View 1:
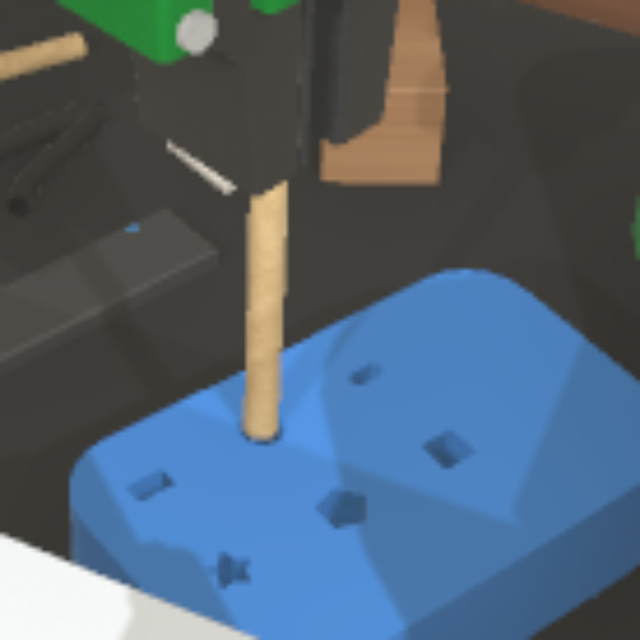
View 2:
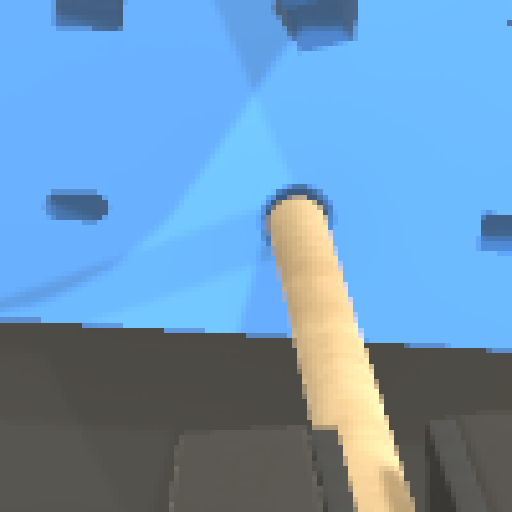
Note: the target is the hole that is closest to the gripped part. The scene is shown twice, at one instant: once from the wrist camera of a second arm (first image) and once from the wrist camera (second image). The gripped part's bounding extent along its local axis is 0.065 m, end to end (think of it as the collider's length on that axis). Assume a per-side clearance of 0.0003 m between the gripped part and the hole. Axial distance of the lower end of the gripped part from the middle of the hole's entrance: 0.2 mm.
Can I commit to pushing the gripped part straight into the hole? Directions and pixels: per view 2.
Yes. It's lined up and straight, so guide it straight in.
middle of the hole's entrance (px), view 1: [261, 428]
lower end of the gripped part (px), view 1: [260, 426]
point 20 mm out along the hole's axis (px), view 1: [266, 327]
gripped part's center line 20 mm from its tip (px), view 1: [264, 325]
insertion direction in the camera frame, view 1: [0.04, 0.78, 0.62]
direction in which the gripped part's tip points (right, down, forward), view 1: [0.05, 0.78, 0.62]
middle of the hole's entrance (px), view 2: [296, 220]
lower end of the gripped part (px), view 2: [296, 223]
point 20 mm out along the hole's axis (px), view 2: [320, 313]
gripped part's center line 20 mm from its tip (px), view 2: [321, 316]
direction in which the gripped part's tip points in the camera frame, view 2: [0.01, -0.35, 0.94]
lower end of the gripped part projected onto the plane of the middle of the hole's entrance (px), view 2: [296, 222]
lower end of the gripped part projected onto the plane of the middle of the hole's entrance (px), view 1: [260, 427]
